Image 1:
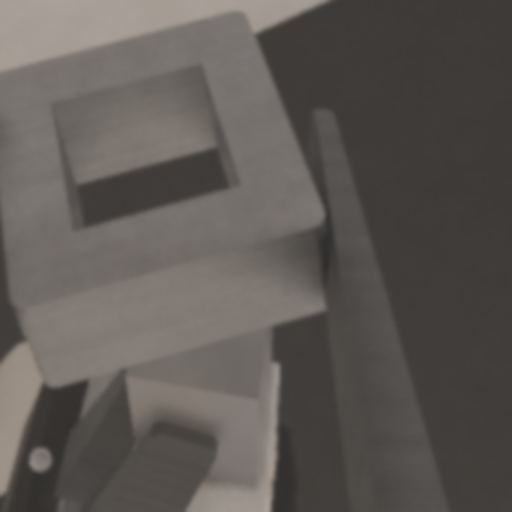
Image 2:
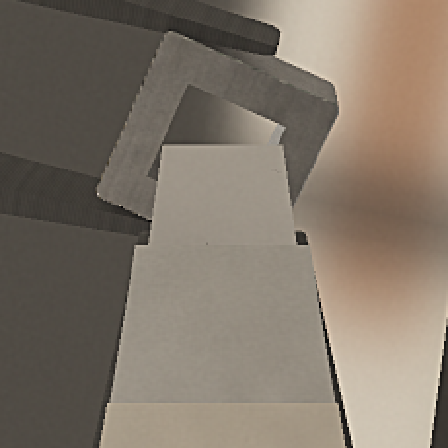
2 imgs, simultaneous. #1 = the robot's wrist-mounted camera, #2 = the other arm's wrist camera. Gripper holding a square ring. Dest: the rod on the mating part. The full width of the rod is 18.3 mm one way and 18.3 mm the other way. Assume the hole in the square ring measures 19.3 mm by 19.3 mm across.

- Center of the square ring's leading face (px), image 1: (161, 224)
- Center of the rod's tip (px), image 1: (202, 322)
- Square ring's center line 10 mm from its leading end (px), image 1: (149, 174)
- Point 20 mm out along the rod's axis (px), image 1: (199, 249)
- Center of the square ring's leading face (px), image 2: (215, 152)
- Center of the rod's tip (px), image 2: (222, 199)
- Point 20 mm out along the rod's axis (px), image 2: (222, 145)
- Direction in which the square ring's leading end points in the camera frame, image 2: [-0.07, 0.17, -0.98]
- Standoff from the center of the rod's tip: 27.0 mm
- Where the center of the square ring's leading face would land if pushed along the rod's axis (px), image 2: (214, 225)
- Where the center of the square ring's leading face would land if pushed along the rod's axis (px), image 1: (170, 326)
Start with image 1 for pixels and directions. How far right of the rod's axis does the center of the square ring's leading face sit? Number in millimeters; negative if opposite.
-4.6
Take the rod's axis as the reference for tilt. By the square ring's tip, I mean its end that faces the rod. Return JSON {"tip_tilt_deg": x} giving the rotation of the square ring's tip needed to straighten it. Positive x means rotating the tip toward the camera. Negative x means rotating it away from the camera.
{"tip_tilt_deg": -5}
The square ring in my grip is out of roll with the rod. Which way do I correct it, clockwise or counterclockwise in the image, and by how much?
Clockwise, by 24°.
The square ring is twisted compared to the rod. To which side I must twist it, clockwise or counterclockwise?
Clockwise
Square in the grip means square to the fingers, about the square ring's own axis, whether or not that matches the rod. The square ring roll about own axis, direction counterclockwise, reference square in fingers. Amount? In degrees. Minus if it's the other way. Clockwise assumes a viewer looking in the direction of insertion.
12
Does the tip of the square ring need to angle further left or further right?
Further left
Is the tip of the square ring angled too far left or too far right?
Too far right
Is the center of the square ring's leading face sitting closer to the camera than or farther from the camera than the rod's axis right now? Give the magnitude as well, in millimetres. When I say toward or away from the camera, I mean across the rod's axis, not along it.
0.2 mm closer
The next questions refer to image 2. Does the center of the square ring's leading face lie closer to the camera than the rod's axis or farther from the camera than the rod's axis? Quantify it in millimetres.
4.4 mm farther
